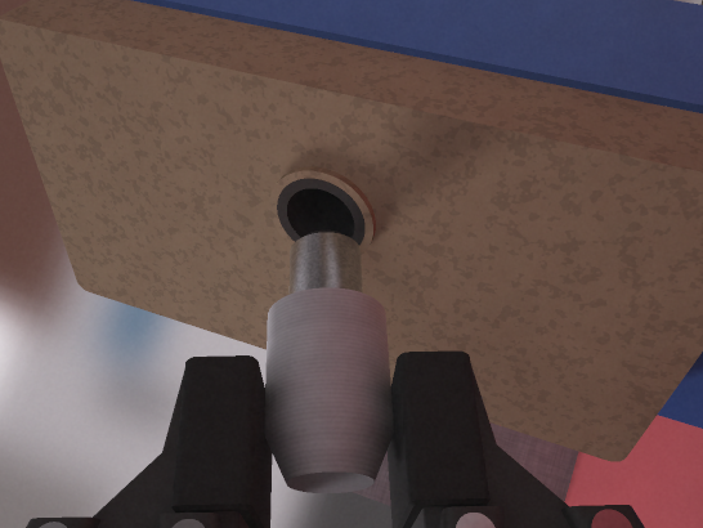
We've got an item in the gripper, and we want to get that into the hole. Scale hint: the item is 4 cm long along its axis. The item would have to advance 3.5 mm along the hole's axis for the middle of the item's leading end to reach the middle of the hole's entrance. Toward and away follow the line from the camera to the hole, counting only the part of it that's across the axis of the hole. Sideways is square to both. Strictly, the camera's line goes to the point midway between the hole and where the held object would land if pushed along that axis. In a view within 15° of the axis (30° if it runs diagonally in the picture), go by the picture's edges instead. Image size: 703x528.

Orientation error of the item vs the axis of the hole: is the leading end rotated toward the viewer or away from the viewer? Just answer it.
toward

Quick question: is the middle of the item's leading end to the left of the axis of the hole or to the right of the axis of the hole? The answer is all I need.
right

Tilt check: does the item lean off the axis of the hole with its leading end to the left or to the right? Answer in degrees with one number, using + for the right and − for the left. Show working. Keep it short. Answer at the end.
Leading end at [325, 244]
30 mm back along its center line: [328, 415]
If it were straight, that would be at [245, 376]
The difference has a component of 93.9 px to the right
At about 7.1 px/mm, that's 93.9 / 7.1 = 13.2 mm
Its rear end leans asin(13.2 / 30) = 26° that way, so its leading end points to the left
So: -26

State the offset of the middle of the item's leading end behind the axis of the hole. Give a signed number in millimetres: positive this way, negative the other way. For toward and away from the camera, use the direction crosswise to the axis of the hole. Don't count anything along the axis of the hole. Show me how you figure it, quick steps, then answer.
Leading end at [325, 244], hole at [320, 219]
Gap along the axis ≈ 3.5 mm
Pushed straight in, it lands at [332, 232]
Its miss has a component of 4.3 px away from the viewer
Scale that way ≈ 4.33 px/mm
Offset = 4.3 / 4.33 = 1.0 mm
So: 1.0

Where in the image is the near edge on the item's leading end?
[334, 230]

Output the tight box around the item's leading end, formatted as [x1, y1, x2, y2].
[300, 229, 349, 258]

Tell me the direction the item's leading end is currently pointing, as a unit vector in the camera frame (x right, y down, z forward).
[-0.02, -0.87, 0.49]
